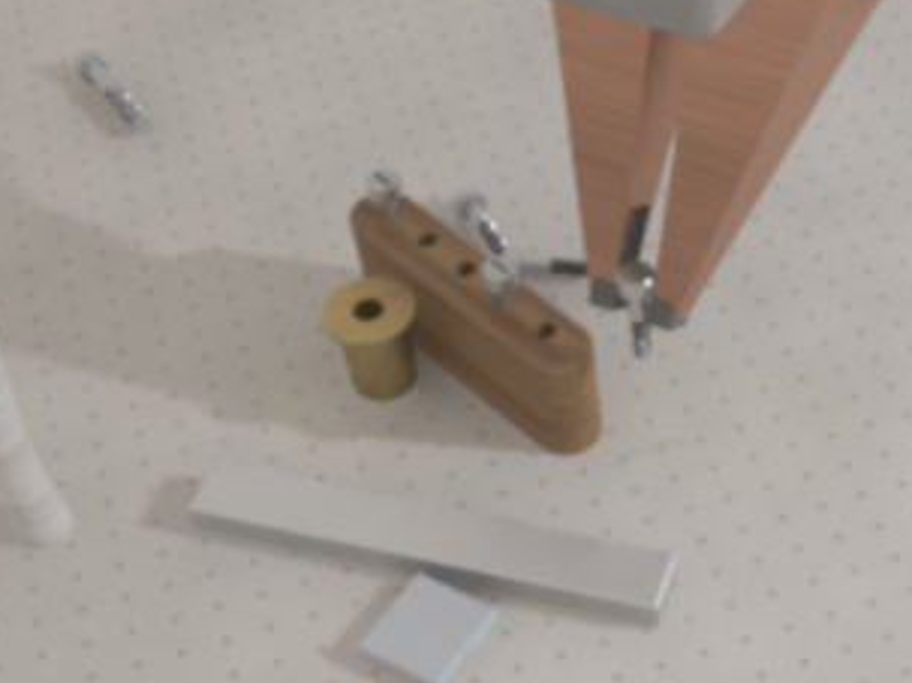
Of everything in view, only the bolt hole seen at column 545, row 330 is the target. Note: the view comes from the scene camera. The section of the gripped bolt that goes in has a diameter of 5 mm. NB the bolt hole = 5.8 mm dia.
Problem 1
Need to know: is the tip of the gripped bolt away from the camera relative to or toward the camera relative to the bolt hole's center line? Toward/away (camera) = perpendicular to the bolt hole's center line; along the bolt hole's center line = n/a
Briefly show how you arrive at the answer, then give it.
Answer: Lower end at (641, 352), bolt hole at (545, 330)
Gap along the axis ≈ 2.9 mm
Pushed straight in, it lands at (641, 360)
Its miss has a component of 39.7 px toward the camera
Scale that way ≈ 2.78 px/mm
Offset = 39.7 / 2.78 = 14.3 mm
Answer: toward
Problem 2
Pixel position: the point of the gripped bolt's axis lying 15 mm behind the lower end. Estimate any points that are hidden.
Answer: (637, 308)
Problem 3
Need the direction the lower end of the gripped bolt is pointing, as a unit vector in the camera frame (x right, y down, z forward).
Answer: [0.03, 0.58, 0.82]
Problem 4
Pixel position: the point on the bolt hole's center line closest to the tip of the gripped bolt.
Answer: (544, 322)
